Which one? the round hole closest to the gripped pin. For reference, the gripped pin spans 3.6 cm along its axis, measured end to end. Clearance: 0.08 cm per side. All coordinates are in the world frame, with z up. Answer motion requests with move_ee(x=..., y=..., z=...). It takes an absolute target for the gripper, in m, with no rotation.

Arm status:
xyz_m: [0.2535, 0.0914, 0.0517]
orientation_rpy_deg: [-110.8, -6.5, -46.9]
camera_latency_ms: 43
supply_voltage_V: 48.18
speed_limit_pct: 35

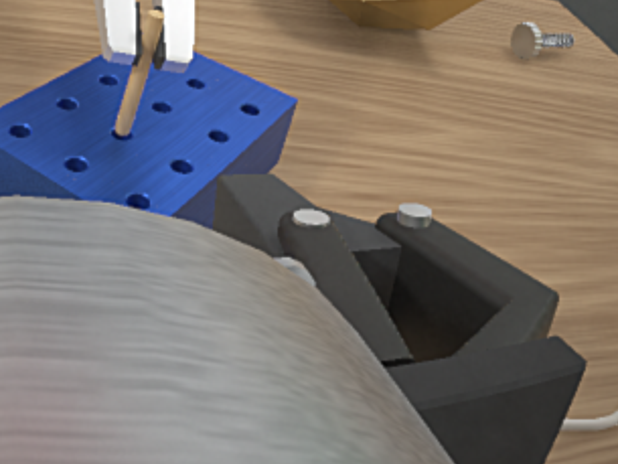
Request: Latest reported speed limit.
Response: 35%
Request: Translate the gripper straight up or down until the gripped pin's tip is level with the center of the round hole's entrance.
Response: move_ee(x=0.2535, y=0.0914, z=0.0504)
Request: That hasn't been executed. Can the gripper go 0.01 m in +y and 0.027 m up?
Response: move_ee(x=0.2535, y=0.1014, z=0.0787)
